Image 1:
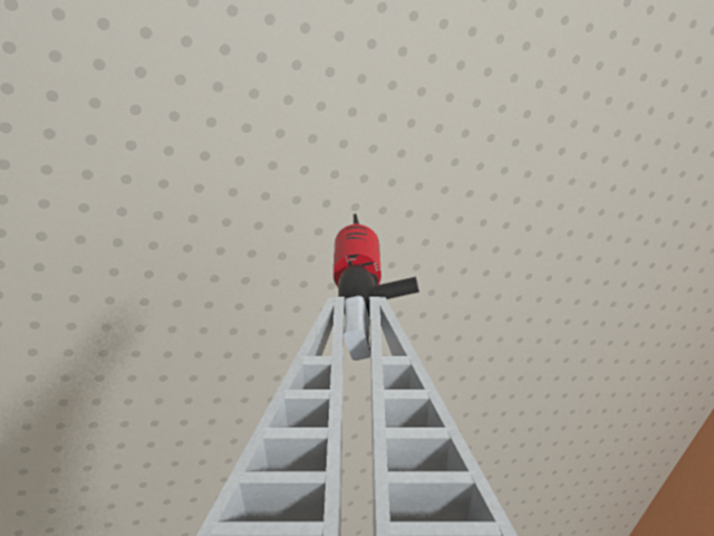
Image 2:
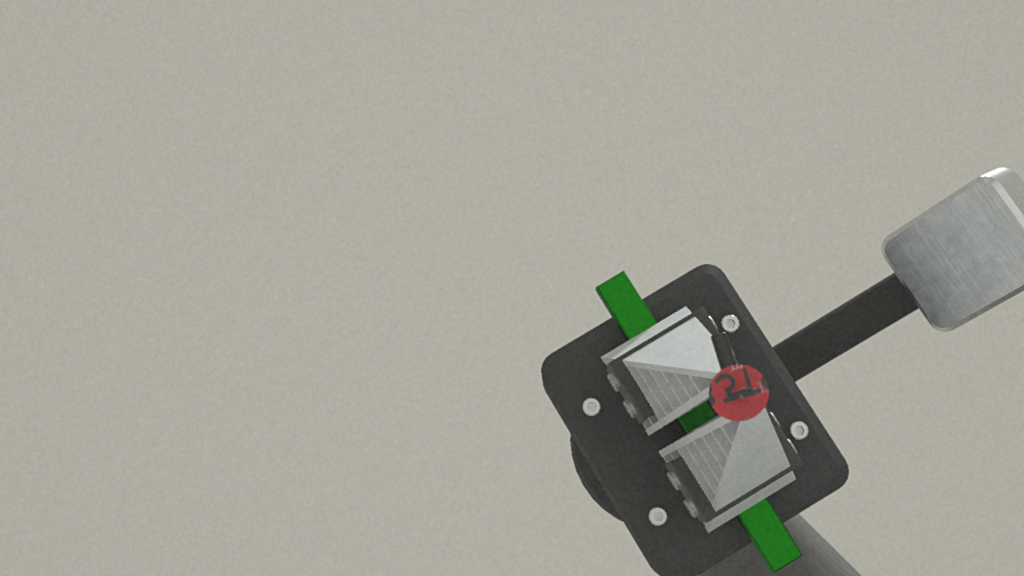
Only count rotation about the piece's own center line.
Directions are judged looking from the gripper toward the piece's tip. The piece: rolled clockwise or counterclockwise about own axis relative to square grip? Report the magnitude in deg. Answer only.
Counterclockwise, 15°

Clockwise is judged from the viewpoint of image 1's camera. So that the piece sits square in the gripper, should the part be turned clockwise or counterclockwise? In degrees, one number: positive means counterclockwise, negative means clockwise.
-15
